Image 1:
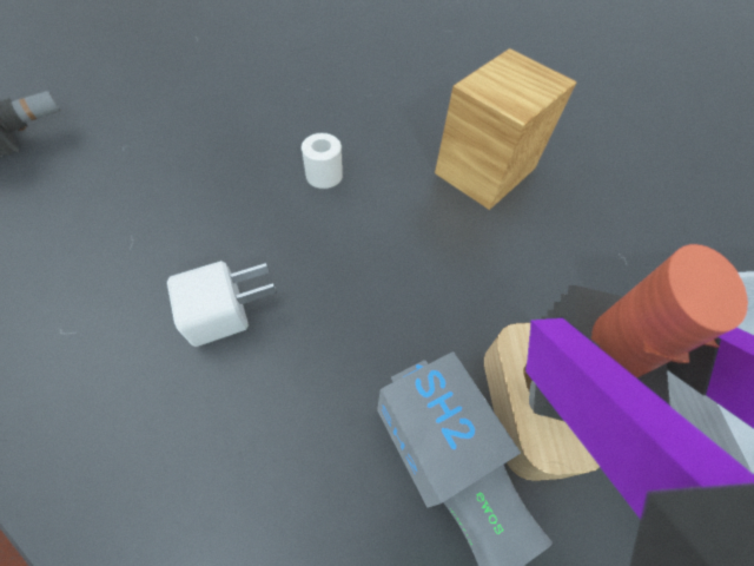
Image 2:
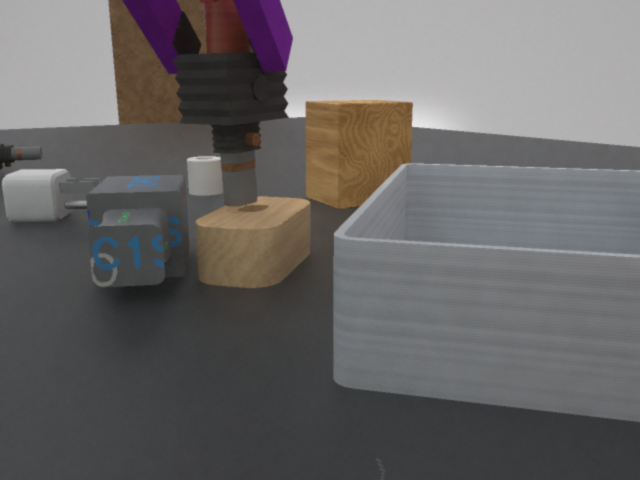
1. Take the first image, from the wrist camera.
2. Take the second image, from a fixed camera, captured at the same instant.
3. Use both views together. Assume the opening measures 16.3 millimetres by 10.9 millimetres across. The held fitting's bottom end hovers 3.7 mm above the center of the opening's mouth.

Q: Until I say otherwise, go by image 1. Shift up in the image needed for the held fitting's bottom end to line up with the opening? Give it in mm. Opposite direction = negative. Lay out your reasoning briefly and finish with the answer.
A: Tip at [541, 397], opening at [537, 379]
Gap along the axis ≈ 3.7 mm
Pushed straight in, it lands at [538, 399]
Its miss has a component of 20.2 px down in the image
Scale that way ≈ 2.4 px/mm
Offset = 20.2 / 2.4 = 8.4 mm
Final answer: 8.4
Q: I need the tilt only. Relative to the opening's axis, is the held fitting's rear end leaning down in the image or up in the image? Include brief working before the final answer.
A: Tip at [541, 397]
50 mm back along its center line: [602, 356]
If it were straight, that would be at [604, 351]
The difference has a component of 4.5 px down in the image
At about 3.27 px/mm, that's 4.5 / 3.27 = 1.4 mm
Its rear end leans asin(1.4 / 50) = 2° that way, so its tip points up in the image
Final answer: down
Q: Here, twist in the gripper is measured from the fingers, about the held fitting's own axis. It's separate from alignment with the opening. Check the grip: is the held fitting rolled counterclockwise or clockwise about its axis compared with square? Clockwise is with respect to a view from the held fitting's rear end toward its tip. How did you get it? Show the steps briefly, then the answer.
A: Across its tip, its midline runs from [529, 393] to [553, 400]
Square in the fingers, that would run from [529, 398] to [553, 396]
So it's rolled about 20° clockwise
Final answer: clockwise
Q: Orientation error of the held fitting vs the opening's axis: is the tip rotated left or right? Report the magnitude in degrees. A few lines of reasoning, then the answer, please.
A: Tip at [541, 397]
50 mm back along its center line: [602, 356]
If it were straight, that would be at [604, 351]
The difference has a component of 3.2 px left
At about 3.24 px/mm, that's 3.2 / 3.24 = 1.0 mm
Its rear end leans asin(1.0 / 50) = 1° that way, so its tip points right
Final answer: right, 1°
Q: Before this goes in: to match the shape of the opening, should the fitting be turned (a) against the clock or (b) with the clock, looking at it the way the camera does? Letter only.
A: a
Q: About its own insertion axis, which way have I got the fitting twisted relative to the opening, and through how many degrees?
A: Clockwise, through 20 degrees.
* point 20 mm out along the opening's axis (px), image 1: [557, 363]
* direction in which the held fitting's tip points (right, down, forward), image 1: [-0.01, 0.49, 0.87]
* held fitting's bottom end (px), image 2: [241, 202]
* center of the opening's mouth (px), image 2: [253, 207]
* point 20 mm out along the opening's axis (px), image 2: [252, 161]
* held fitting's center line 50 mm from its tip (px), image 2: [232, 78]
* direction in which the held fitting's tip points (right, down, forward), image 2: [0.03, 0.96, 0.29]
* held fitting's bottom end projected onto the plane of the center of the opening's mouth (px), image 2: [241, 211]
